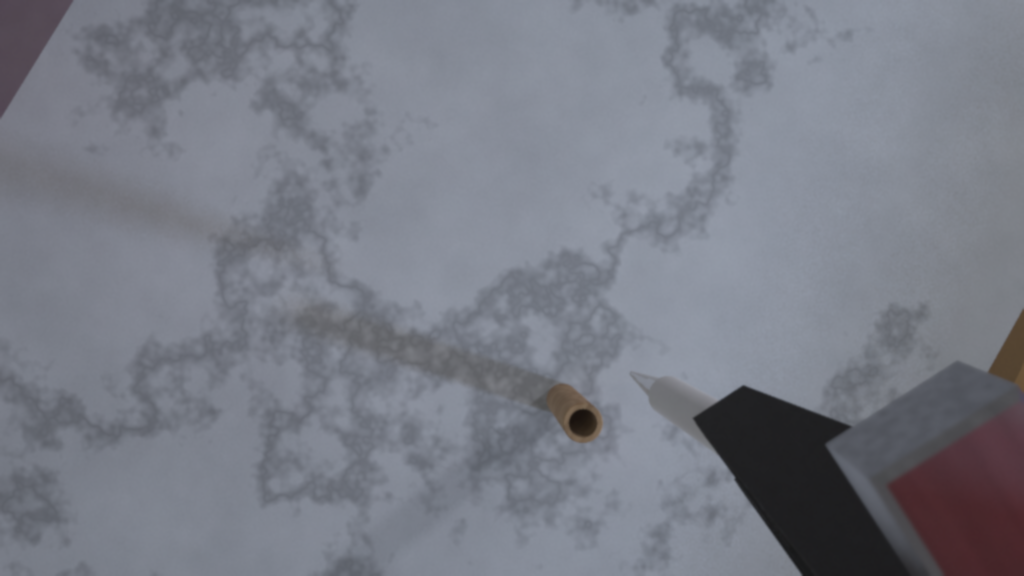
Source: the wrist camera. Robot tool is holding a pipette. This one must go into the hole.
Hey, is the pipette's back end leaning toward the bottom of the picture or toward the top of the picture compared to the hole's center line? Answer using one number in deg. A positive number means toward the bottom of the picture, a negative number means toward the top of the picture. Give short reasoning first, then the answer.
Tip at (631, 373)
50 mm back along its center line: (694, 412)
If it were straight, that would be at (673, 392)
The difference has a component of 20.2 px toward the bottom of the picture
At about 3.96 px/mm, that's 20.2 / 3.96 = 5.1 mm
Its back end leans asin(5.1 / 50) = 6° that way, so its tip points toward the top of the picture
Answer: 6

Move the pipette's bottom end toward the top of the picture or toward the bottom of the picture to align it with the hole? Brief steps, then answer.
Tip at (631, 373), hole at (583, 423)
Gap along the axis ≈ 1.7 mm
Pushed straight in, it lands at (630, 373)
Its miss has a component of 49.9 px toward the top of the picture
Scale that way ≈ 3.08 px/mm
Offset = 49.9 / 3.08 = 16.2 mm
Answer: down

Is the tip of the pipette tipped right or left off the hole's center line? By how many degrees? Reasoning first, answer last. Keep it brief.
Tip at (631, 373)
50 mm back along its center line: (694, 412)
If it were straight, that would be at (673, 392)
The difference has a component of 21.5 px right
At about 3.92 px/mm, that's 21.5 / 3.92 = 5.5 mm
Its back end leans asin(5.5 / 50) = 6° that way, so its tip points left
Answer: 6° left

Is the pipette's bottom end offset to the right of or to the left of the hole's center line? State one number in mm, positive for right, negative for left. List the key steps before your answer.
Tip at (631, 373), hole at (583, 423)
Gap along the axis ≈ 1.7 mm
Pushed straight in, it lands at (630, 373)
Its miss has a component of 47.8 px right
Scale that way ≈ 3.06 px/mm
Offset = 47.8 / 3.06 = 15.6 mm
Answer: 15.6
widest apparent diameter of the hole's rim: 29 px
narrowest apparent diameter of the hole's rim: 28 px
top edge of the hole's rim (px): (582, 408)
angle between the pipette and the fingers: 9°
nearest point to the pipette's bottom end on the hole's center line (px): (583, 424)
